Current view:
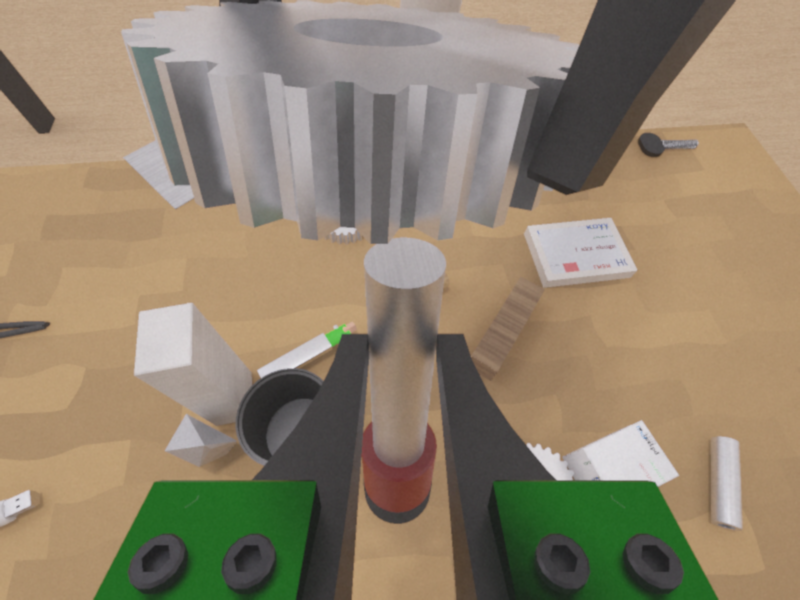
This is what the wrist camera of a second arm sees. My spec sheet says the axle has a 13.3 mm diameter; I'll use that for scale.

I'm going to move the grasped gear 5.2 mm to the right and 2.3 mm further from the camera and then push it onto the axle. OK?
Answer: No. Tilt the grasped gear's tail end 2.6° to the left and 2.1° nearer to the camera, pivoting on its leading end. Then make that move, and slide it straight on.
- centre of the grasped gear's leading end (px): (368, 140)
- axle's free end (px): (405, 261)
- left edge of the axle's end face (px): (364, 261)
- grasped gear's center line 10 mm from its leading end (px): (369, 47)
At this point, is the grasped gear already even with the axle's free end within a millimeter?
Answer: no
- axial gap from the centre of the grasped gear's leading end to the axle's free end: 20.6 mm
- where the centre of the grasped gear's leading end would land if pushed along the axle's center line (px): (372, 270)
